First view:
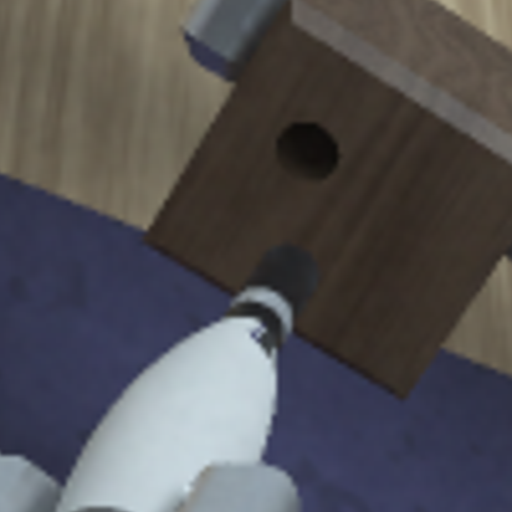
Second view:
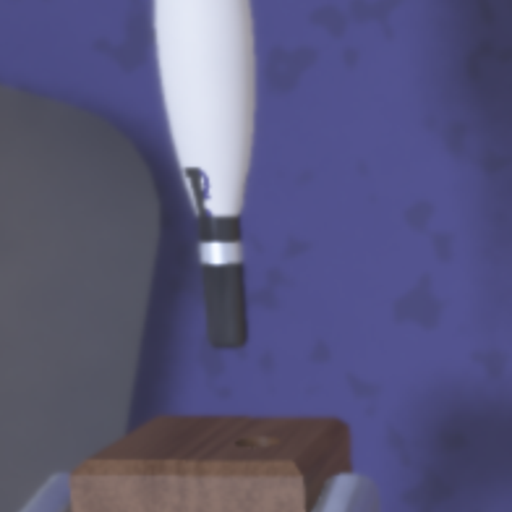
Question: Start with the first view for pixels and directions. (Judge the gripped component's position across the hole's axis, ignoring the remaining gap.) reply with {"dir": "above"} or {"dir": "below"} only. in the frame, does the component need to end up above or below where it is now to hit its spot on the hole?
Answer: {"dir": "above"}

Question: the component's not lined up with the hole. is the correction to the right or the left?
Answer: to the left

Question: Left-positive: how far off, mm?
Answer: -0.8 mm
